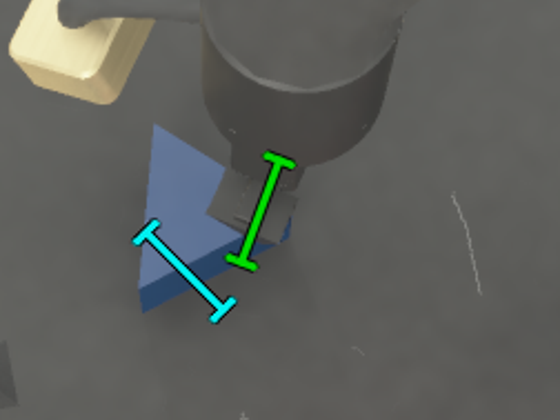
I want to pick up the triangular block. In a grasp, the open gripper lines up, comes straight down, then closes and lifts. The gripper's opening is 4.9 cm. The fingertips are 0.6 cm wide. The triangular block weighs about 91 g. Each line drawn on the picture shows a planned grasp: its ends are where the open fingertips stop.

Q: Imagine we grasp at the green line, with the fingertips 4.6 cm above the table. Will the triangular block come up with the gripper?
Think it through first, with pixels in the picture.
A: Open fingertips: (241, 262) and (279, 160)
Way in: clear.
Between the pads: nothing. They close 0.4 cm short of it.
Answer: No
